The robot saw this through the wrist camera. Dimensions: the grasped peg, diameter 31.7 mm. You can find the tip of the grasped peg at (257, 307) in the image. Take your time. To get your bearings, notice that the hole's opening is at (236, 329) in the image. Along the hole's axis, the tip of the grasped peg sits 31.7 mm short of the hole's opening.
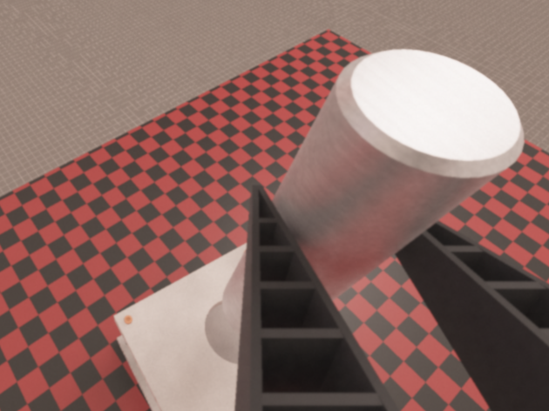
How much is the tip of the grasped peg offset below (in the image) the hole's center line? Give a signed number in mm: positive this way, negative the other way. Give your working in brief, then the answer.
Leading end at (257, 307), hole at (236, 329)
Gap along the axis ≈ 31.7 mm
Pushed straight in, it lands at (242, 328)
Its miss has a component of 1.4 px toward the top of the picture
Scale that way ≈ 2.06 px/mm
Offset = 1.4 / 2.06 = 0.7 mm
Answer: -0.7

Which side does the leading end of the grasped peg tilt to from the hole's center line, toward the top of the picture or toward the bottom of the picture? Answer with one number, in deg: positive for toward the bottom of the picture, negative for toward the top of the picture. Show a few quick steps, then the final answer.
Leading end at (257, 307)
50 mm back along its center line: (293, 263)
If it were straight, that would be at (292, 257)
The difference has a component of 6.6 px toward the bottom of the picture
At about 2.8 px/mm, that's 6.6 / 2.8 = 2.4 mm
Its top leans asin(2.4 / 50) = 3° that way, so its leading end points toward the top of the picture
Answer: -3

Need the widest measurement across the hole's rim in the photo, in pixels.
70 px

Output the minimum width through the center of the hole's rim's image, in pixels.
60 px

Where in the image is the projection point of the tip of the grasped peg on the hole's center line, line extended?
(250, 308)
